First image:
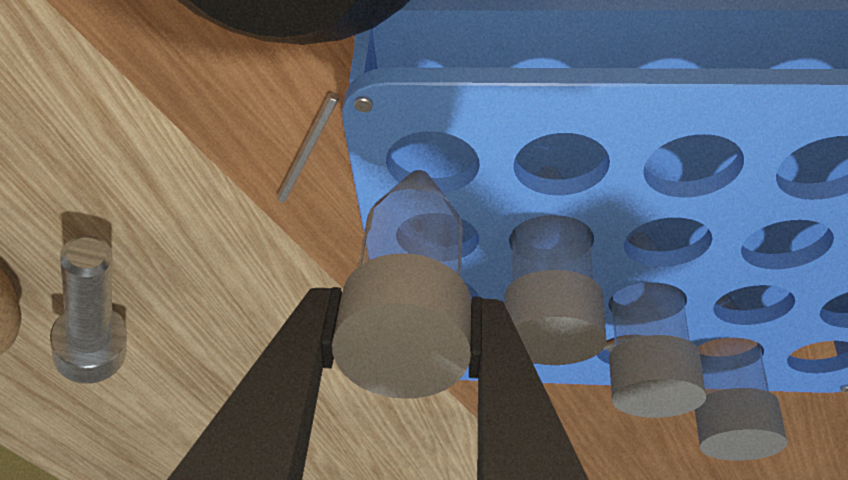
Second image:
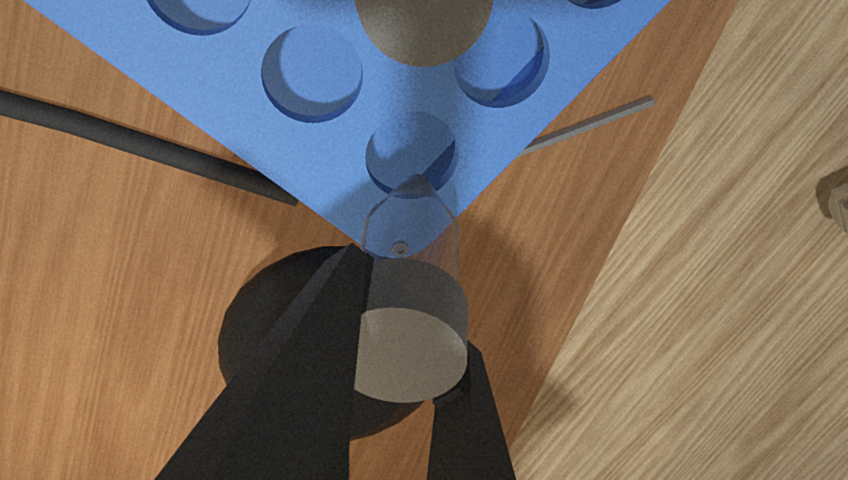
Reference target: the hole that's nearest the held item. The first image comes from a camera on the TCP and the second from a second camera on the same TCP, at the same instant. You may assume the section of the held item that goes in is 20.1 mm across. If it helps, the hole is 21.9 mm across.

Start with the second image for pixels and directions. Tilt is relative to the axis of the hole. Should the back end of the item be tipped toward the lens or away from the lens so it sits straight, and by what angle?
Toward the lens, 7°
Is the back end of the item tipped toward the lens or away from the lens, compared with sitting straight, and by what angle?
Away from the lens, 7°
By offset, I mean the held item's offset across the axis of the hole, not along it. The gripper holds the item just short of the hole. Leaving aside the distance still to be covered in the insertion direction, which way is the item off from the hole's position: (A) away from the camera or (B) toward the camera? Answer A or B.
A
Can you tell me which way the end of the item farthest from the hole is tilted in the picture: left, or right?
Left
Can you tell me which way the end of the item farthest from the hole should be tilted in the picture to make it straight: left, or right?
Right
